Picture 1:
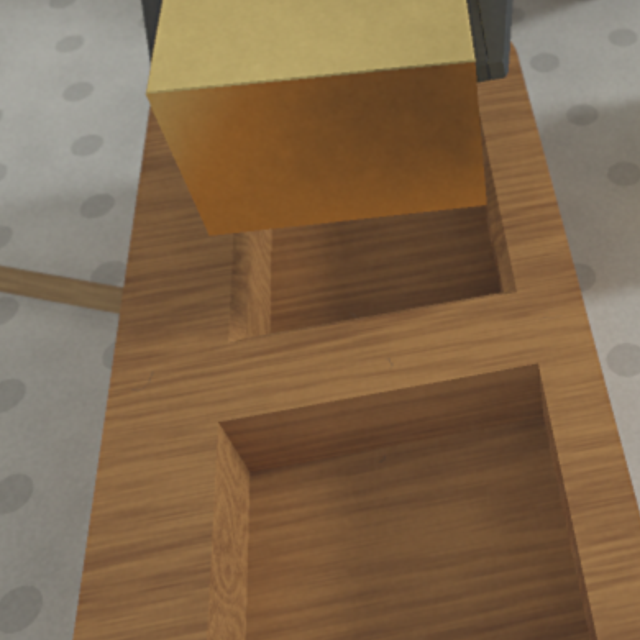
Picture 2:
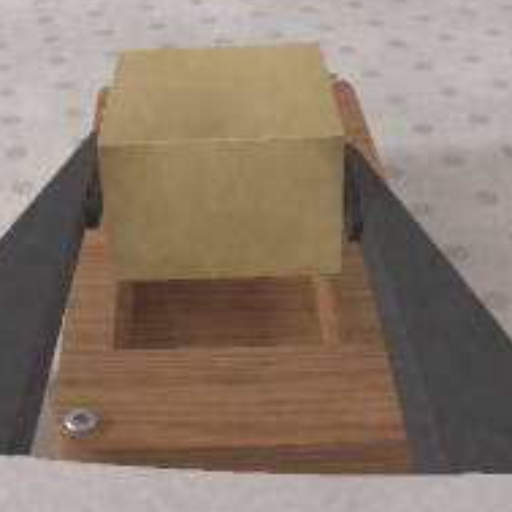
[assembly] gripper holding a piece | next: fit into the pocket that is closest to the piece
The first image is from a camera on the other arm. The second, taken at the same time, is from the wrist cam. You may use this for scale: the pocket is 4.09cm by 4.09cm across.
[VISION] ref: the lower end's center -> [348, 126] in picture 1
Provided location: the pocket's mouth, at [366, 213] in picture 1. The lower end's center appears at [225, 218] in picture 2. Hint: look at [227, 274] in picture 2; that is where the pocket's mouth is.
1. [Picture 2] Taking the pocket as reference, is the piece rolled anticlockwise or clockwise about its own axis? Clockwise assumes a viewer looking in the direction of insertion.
clockwise
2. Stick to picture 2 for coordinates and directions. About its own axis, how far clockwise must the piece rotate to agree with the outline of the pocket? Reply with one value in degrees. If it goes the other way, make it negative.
-2
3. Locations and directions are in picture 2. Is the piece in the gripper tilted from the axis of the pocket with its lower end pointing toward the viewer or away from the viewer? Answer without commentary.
toward
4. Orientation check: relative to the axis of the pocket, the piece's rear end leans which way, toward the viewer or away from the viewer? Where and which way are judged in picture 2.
away
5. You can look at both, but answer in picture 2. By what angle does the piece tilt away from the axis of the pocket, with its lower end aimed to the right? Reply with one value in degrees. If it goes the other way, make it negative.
2
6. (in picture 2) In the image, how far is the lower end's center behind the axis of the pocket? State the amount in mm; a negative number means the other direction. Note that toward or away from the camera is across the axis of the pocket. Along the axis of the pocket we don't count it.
-4
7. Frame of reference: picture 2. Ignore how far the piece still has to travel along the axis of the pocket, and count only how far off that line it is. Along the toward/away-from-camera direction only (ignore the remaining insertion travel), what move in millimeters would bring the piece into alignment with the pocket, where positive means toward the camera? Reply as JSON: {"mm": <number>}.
{"mm": -4}
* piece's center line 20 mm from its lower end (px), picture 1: [324, 24]
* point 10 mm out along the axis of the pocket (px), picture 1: [354, 171]
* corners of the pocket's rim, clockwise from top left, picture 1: [248, 151], [469, 115], [502, 284], [241, 330]
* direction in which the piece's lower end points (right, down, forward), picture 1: [0.01, 0.63, 0.78]
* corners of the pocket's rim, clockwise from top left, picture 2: [131, 220], [314, 216], [339, 336], [123, 342]
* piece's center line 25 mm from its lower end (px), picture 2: [220, 100]
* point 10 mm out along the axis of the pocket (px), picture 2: [227, 235]
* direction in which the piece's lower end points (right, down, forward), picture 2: [0.08, 0.91, 0.41]
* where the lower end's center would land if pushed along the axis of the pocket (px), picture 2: [225, 285]
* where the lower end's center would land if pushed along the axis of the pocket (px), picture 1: [368, 197]
